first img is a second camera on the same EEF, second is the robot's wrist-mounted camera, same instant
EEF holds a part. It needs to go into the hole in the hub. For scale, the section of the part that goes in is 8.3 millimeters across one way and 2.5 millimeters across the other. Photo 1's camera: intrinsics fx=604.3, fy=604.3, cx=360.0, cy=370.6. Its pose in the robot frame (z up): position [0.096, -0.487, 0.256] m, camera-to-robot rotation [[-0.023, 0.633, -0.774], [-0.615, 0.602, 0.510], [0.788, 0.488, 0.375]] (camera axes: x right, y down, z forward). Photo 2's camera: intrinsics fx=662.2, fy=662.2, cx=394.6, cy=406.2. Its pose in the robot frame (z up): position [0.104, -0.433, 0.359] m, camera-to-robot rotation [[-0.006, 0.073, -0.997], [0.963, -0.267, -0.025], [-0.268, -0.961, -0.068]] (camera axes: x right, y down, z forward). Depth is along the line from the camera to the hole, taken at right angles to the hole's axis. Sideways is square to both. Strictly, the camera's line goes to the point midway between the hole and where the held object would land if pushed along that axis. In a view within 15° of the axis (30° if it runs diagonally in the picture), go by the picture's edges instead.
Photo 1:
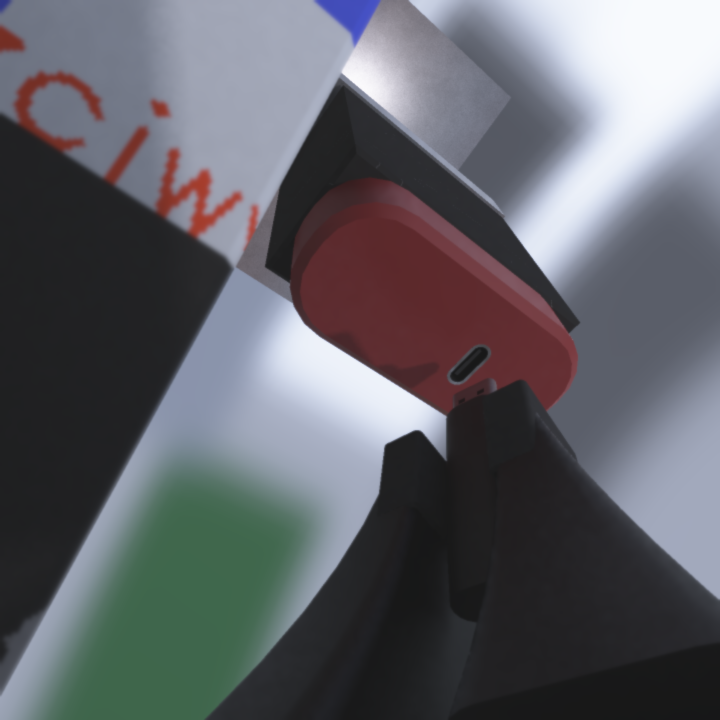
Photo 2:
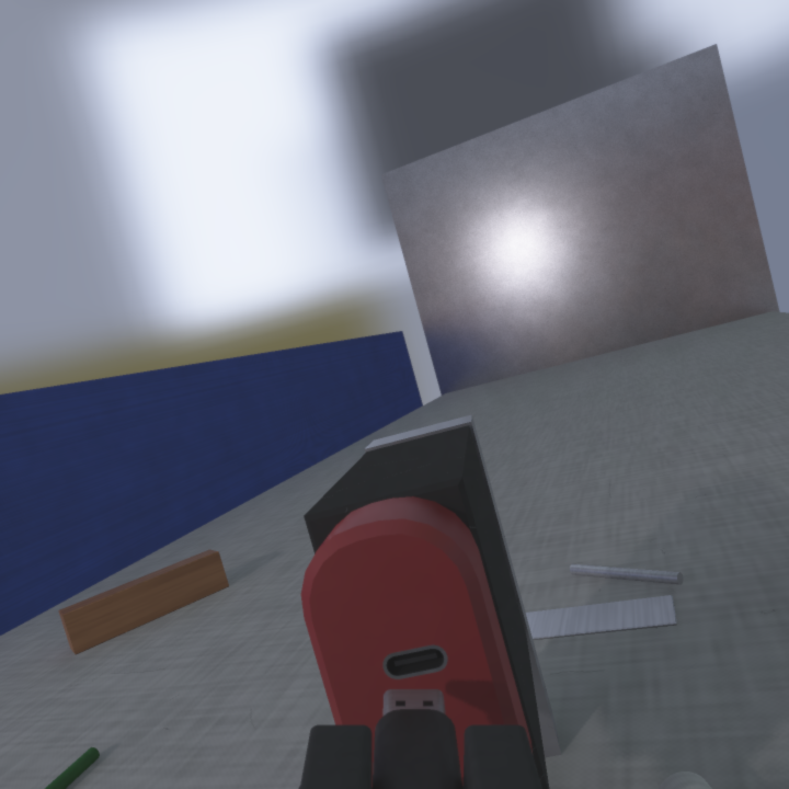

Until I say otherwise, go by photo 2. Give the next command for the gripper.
Tilt the part's rear end 8° to the left and 5° nearer to the camera, pivoting on its tip. Turn it 16° anticlockwise, as seen from its rear end. Shift the part 0.7 mm to the left. Then guide it straight in.
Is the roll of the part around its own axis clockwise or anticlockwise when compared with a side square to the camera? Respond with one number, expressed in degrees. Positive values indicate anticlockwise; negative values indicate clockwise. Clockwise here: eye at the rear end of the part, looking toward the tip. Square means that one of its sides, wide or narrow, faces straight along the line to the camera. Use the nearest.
-3
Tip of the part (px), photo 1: [473, 390]
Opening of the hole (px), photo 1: [468, 364]
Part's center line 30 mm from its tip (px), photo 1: [484, 517]
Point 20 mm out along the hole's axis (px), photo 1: [494, 432]
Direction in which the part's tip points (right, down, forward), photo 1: [0.11, -0.54, 0.83]
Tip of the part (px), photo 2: [413, 695]
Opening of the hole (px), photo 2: [415, 662]
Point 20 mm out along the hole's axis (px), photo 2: [398, 742]
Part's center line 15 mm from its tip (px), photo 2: [417, 778]
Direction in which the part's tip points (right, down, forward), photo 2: [0.00, -0.21, 0.98]
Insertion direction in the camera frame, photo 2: [0.13, -0.11, 0.99]
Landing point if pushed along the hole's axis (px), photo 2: [419, 666]
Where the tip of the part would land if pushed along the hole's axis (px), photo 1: [464, 364]
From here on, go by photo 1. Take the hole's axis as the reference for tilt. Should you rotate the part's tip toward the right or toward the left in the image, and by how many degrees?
Toward the left, 9°
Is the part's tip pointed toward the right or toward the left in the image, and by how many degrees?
Toward the right, 9°
